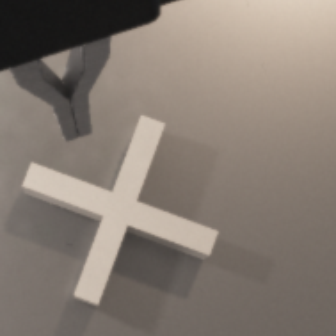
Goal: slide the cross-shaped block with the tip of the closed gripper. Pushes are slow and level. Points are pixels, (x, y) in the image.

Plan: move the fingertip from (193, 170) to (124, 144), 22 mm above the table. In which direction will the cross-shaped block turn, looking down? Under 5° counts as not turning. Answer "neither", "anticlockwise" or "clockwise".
anticlockwise
